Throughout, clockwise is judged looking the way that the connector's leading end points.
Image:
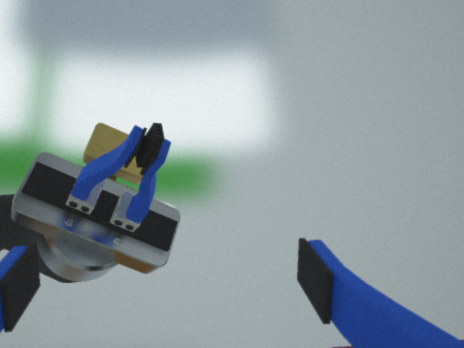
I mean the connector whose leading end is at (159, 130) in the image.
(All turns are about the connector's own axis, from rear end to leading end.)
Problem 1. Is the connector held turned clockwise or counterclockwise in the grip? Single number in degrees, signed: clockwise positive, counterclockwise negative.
+24
